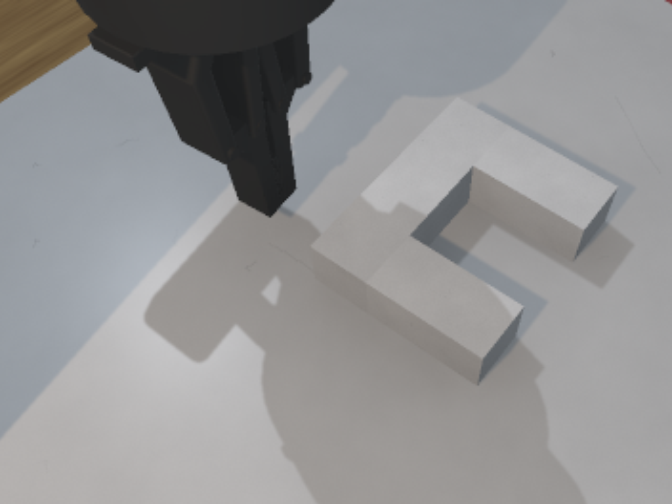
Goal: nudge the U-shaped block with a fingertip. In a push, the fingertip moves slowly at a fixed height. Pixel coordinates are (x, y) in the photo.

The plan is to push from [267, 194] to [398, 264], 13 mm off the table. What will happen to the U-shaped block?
It slides, and turns counterclockwise by about 25° (seen from above).
